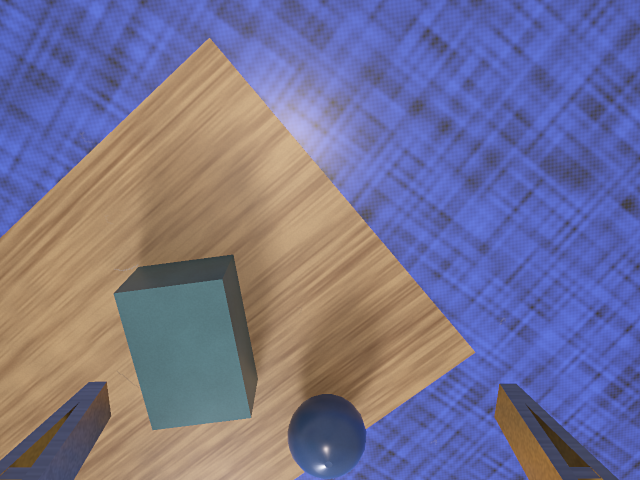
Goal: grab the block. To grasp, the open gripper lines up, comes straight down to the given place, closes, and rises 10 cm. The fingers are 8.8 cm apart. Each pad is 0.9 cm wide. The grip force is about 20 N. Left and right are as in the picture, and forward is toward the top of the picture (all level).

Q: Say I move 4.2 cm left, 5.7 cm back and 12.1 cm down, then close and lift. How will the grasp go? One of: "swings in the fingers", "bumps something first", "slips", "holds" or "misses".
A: holds
